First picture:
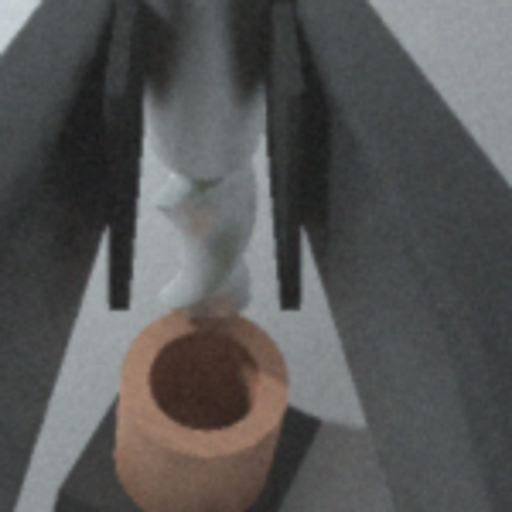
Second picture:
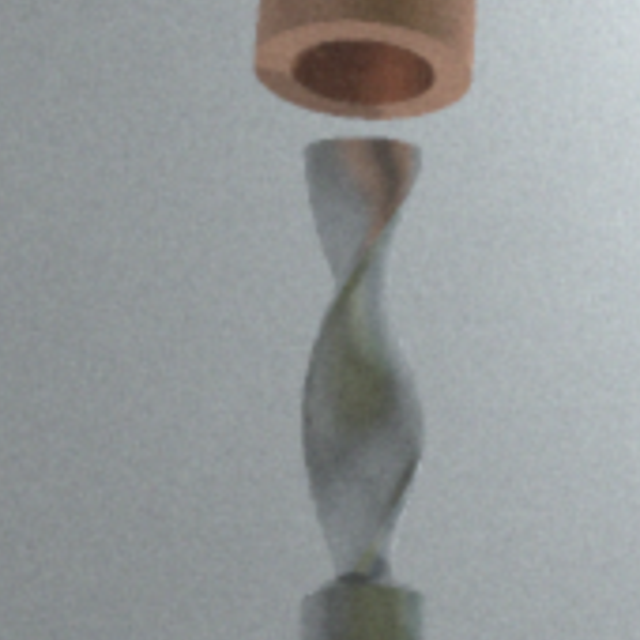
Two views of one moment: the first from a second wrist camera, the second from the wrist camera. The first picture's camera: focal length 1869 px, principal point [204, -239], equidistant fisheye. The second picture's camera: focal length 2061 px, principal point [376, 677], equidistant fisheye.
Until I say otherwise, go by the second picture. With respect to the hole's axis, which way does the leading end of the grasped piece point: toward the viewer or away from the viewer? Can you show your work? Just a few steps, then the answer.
If it were straight, the grasped piece would be seen about 65° from end-on
It's seen about 59° from end-on
Its back end leans 65 - 59 = 6° toward the viewer, so its leading end points away from the viewer
=> away
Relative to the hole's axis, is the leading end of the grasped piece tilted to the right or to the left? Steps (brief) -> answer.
Leading end at [363, 150]
30 mm back along its center line: [363, 424]
If it were straight, that would be at [342, 435]
The difference has a component of 20.5 px to the right
At about 10.56 px/mm, that's 20.5 / 10.56 = 1.9 mm
Its back end leans asin(1.9 / 30) = 4° that way, so its leading end points to the left
=> left
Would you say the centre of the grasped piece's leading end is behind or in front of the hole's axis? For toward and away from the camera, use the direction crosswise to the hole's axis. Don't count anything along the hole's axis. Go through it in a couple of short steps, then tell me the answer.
The second picture: leading end at [363, 150], hole at [362, 72]
The first picture: leading end at [204, 298], hole at [205, 380]
Let g be the gap along the axis, d the offset away from the second picture's camera, and s the offset to the right in the second picture
s ≈ 0.6 mm
In the second picture it looks 7.8 mm out along the axis: 0.89 g + 0.45 d = 7.8
In the first picture it looks 10.3 mm out along the axis: 0.44 g + 0.89 d - 0.1 s = 10.3
Solving: g = 3.8 mm, d = 9.7 mm
=> behind
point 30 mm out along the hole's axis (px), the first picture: [223, 266]
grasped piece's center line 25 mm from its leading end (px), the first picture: [204, 218]
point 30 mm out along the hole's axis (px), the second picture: [340, 365]
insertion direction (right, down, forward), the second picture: [0.07, -0.98, 0.17]
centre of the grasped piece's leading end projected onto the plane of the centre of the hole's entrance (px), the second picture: [365, 116]
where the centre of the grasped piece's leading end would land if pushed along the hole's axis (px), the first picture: [202, 312]
